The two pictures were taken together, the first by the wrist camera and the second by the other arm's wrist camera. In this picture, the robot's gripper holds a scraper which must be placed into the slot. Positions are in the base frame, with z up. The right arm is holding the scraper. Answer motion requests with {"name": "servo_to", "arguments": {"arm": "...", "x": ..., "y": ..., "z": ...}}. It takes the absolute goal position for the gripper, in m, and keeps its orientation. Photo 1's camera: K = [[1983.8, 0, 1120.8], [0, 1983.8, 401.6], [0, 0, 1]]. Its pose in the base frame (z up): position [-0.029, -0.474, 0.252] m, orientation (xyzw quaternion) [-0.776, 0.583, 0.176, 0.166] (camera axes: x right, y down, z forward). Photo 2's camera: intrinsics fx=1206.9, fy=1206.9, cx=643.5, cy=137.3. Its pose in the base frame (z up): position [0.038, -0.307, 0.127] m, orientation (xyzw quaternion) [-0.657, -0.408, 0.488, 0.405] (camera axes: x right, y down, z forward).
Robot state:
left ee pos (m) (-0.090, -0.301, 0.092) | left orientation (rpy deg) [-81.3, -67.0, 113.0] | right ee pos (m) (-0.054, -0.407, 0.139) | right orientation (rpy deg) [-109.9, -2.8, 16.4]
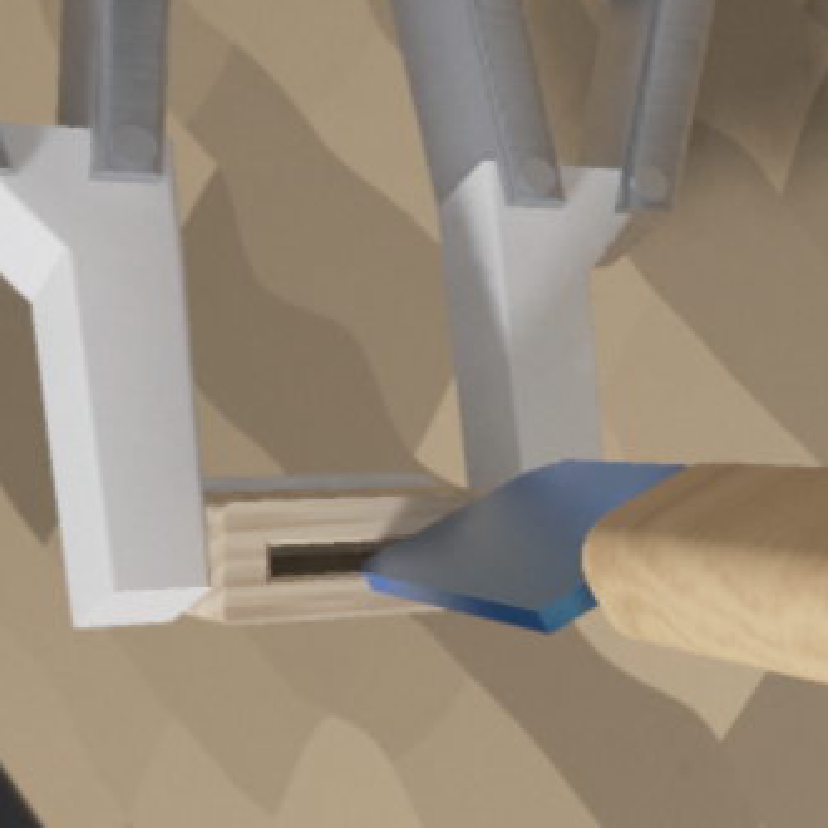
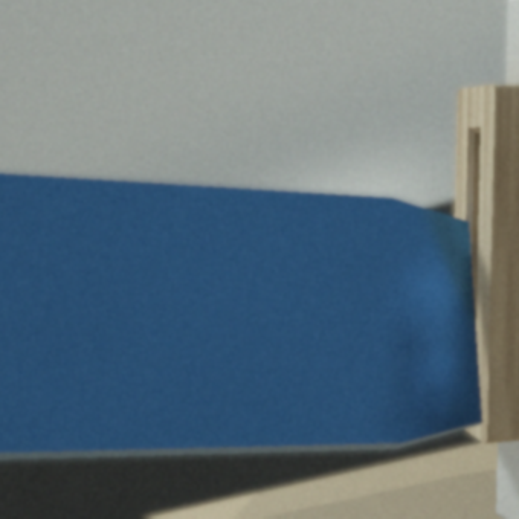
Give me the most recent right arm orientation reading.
[-109.9, -2.8, 16.4]
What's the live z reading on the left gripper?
0.092
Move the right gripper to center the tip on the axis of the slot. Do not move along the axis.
{"name": "servo_to", "arguments": {"arm": "right", "x": -0.058, "y": -0.406, "z": 0.144}}
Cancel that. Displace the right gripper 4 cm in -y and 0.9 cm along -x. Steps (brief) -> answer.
Now at (-0.054, -0.407, 0.139)
Move by (-0.009, -0.040, 0.000)
x: -0.054 - 0.009 = -0.063
y: -0.407 - 0.040 = -0.447
z: 0.139 + 0.000 = 0.139
=> {"name": "servo_to", "arguments": {"arm": "right", "x": -0.063, "y": -0.447, "z": 0.139}}
